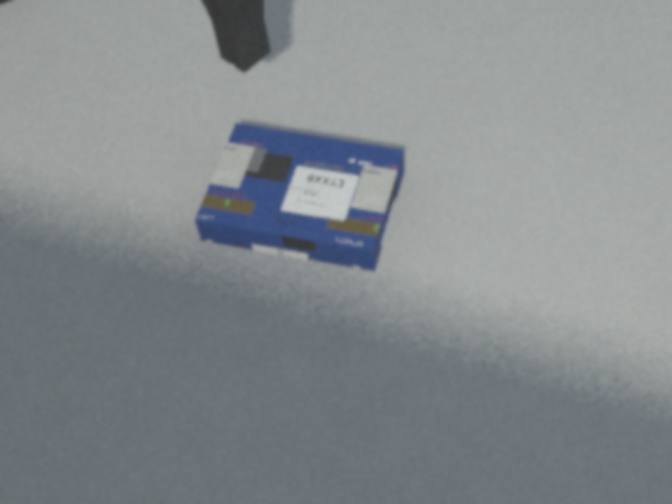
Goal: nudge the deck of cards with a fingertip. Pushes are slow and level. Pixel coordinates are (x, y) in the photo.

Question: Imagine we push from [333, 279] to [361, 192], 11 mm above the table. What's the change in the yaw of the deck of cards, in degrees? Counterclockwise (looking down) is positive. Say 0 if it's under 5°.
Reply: 41
